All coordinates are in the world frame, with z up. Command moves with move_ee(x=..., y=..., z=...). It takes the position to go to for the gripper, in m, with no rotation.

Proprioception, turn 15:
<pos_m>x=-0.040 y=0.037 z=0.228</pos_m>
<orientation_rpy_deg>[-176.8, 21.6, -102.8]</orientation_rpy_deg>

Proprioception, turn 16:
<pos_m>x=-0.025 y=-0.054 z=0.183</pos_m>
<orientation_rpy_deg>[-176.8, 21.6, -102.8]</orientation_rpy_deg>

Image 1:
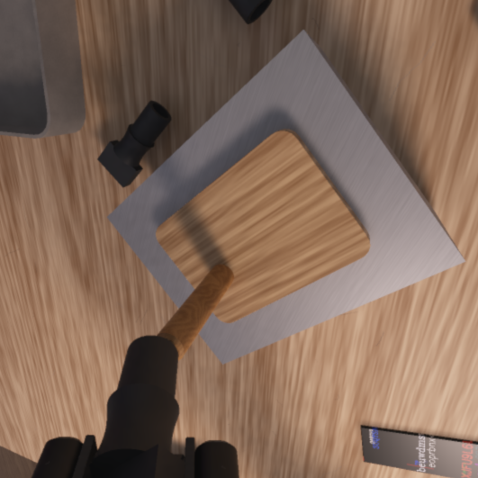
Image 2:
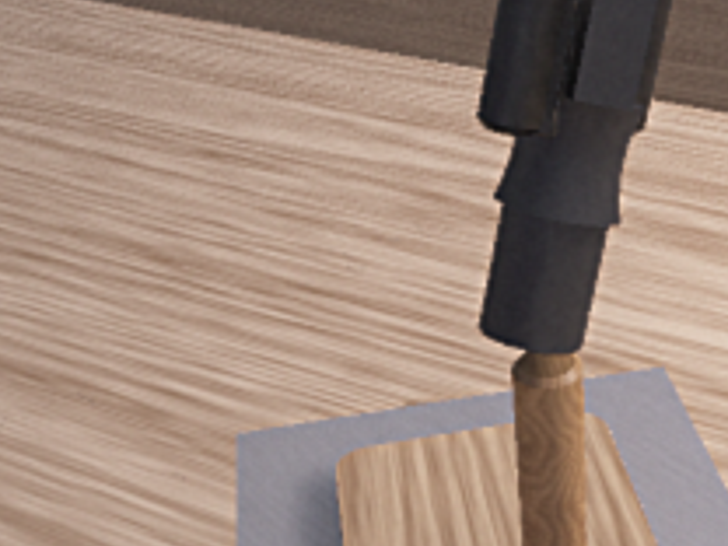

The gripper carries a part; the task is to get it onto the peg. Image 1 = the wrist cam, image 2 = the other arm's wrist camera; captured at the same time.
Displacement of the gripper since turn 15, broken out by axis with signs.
x=0.015 y=-0.091 z=-0.045
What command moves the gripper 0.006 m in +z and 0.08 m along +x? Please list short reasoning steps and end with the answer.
Now at x=-0.025 y=-0.054 z=0.183
Move by x=0.080 y=0.000 z=0.006
x: -0.025 + 0.080 = 0.055
y: -0.054 + 0.000 = -0.054
z: 0.183 + 0.006 = 0.189
So: move_ee(x=0.055, y=-0.054, z=0.189)
